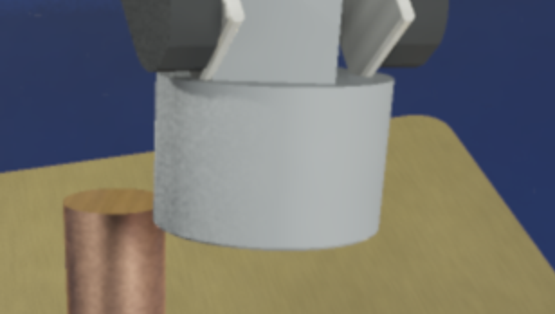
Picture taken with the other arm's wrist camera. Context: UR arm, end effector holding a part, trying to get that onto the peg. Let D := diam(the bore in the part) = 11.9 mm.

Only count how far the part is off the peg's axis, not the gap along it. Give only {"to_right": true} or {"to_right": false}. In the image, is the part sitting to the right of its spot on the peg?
{"to_right": true}
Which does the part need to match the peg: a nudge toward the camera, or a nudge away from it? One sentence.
It needs a nudge away from the camera.
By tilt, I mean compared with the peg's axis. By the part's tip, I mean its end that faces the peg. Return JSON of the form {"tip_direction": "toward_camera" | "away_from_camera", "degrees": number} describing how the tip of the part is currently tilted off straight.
{"tip_direction": "toward_camera", "degrees": 2.6}
